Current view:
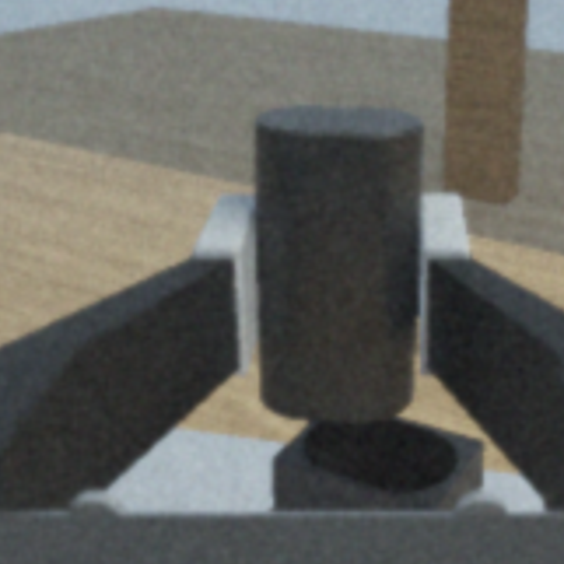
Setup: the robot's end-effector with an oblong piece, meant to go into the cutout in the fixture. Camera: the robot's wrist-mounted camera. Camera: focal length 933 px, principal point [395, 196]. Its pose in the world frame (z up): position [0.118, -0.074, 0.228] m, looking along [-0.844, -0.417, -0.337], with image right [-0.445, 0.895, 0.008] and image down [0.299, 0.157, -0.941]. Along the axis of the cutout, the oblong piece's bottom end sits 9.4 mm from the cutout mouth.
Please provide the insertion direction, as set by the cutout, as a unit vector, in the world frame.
[0.00, 0.00, -1.00]
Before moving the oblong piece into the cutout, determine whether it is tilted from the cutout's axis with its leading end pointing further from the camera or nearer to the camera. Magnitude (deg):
nearer, 1°
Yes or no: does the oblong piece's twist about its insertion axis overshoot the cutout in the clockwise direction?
No
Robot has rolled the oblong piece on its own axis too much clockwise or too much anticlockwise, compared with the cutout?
anticlockwise
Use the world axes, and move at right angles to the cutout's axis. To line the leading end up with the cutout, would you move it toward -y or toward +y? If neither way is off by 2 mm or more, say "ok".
+y
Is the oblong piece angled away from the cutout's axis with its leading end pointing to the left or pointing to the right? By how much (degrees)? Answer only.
left, 1°
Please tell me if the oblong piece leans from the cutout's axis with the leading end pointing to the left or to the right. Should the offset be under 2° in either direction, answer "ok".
ok
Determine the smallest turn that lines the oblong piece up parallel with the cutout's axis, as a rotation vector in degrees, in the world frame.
[0, 2, 0]
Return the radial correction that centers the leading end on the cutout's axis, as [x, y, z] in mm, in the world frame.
[-1.6, 7.4, 0.0]
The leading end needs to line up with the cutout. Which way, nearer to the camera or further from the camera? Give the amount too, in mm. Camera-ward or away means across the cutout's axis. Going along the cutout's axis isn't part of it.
nearer, 2.1 mm
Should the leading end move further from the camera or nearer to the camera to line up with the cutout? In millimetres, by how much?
nearer, 2.1 mm
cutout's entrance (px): [379, 449]
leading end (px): [336, 396]
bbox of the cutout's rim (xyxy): [302, 412, 457, 491]
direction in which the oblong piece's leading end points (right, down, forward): [-0.03, 0.95, 0.32]
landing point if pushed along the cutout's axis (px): [337, 443]
